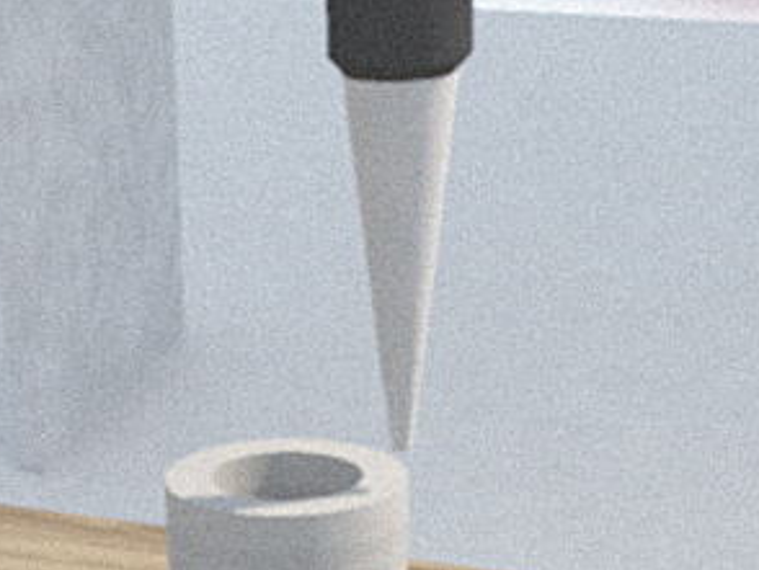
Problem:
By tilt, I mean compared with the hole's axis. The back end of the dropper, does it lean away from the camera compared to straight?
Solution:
No
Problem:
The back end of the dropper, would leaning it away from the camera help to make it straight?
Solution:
Yes
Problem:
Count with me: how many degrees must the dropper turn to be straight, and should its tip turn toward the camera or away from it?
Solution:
4 degrees, toward the camera.
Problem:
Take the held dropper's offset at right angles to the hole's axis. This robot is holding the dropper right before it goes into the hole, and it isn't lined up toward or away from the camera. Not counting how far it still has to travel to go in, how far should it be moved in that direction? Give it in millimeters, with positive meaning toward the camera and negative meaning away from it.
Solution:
-3 mm
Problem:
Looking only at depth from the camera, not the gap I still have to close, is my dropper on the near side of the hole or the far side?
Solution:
It's on the near side.
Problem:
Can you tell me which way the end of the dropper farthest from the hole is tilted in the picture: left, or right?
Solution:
Left
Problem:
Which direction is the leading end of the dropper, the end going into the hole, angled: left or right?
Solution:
right
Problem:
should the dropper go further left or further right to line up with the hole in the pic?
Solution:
further left
